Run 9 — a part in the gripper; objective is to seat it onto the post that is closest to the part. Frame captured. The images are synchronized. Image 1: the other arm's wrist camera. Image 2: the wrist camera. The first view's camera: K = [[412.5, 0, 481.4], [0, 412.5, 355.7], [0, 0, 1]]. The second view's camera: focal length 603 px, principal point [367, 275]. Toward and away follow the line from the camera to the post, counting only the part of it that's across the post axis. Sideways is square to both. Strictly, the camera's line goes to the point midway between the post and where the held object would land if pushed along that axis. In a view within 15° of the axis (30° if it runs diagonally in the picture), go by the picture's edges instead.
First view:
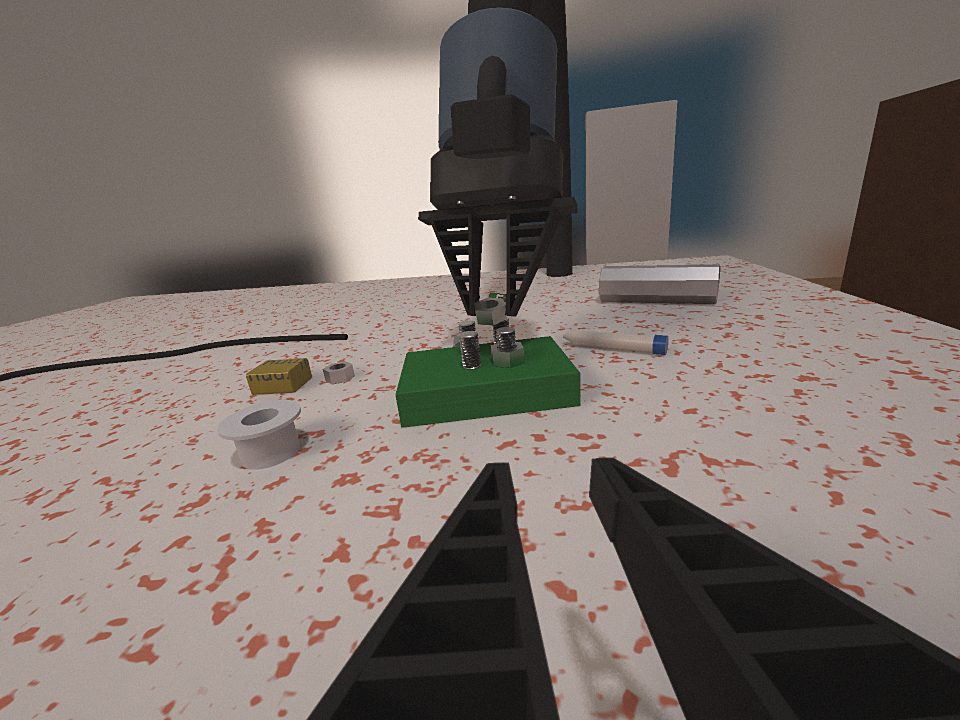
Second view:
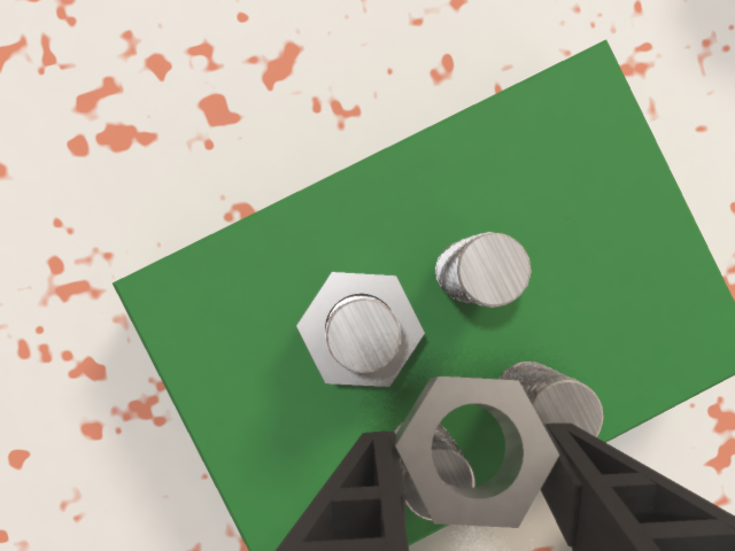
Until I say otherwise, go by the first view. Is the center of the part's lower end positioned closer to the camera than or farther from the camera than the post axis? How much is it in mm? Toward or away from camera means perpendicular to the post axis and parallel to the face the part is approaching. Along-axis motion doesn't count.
Closer, 4.9 mm

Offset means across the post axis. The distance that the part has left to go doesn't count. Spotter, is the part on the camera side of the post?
Yes

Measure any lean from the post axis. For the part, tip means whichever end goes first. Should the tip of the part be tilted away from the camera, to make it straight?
No

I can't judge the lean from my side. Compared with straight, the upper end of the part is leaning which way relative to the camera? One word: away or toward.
toward
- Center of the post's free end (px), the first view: [500, 318]
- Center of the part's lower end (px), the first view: [491, 318]
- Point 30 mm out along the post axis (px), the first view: [496, 274]
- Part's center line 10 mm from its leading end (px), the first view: [489, 304]
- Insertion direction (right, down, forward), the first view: [0.09, 0.93, 0.35]
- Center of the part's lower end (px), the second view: [464, 444]
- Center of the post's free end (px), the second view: [438, 484]
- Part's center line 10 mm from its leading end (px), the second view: [477, 450]
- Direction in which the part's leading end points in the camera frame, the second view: [-0.02, 0.20, 0.98]
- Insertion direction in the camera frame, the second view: [-0.04, 0.00, 1.00]
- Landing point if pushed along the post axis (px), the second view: [461, 440]
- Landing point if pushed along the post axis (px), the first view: [491, 321]
